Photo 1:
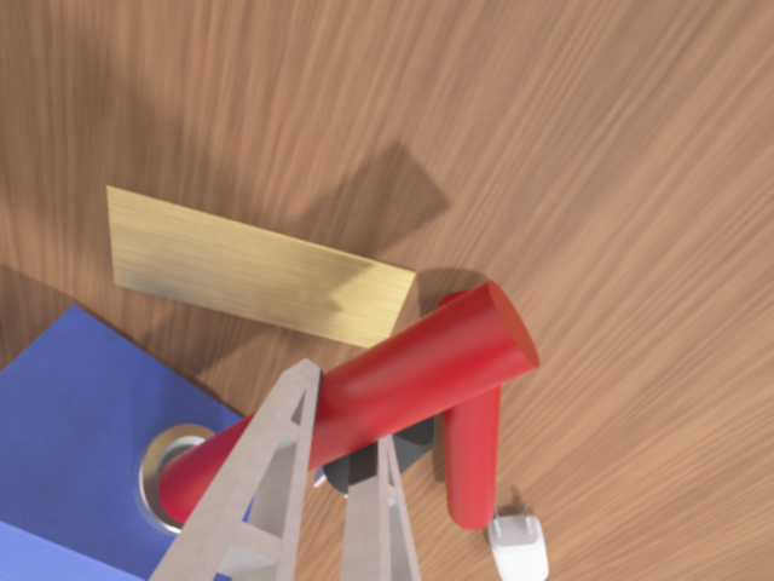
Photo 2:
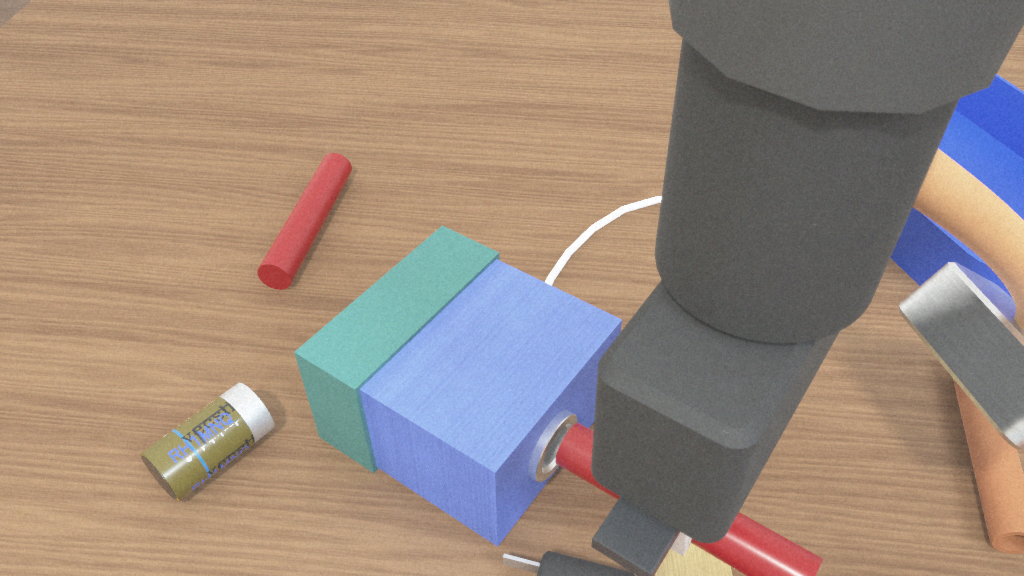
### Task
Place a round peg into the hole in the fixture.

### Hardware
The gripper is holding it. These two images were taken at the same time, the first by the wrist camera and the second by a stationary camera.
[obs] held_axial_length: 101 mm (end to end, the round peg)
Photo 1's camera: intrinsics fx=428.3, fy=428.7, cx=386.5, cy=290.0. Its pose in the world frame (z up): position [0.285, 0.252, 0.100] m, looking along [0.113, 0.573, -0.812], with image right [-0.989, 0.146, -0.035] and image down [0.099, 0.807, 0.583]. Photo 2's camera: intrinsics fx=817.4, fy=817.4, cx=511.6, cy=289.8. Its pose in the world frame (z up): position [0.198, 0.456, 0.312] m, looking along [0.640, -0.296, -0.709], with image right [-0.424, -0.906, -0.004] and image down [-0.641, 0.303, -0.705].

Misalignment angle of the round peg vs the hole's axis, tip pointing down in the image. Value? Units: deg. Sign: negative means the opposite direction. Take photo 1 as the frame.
0
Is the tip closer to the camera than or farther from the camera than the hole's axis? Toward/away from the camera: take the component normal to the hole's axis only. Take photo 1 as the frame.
Closer
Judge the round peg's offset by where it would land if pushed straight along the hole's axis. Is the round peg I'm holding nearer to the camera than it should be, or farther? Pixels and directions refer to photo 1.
It's nearer than it should be.
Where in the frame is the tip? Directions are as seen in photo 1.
(190,486)
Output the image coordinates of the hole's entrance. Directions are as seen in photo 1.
(193,474)
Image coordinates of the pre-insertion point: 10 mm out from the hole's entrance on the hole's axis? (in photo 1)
(214,463)
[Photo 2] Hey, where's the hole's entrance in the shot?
(557,448)
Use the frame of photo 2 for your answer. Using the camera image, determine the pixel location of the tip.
(568,443)
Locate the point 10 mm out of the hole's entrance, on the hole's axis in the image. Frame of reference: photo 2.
(578,460)
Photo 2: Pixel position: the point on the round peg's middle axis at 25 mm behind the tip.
(622,474)
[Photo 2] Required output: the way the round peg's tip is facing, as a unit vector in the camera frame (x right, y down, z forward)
[-0.82, -0.41, 0.41]
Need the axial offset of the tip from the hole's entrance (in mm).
4
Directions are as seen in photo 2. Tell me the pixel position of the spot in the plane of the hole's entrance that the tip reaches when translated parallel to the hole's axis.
(559,438)
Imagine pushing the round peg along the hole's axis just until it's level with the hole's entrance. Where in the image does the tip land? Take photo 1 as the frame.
(181,491)
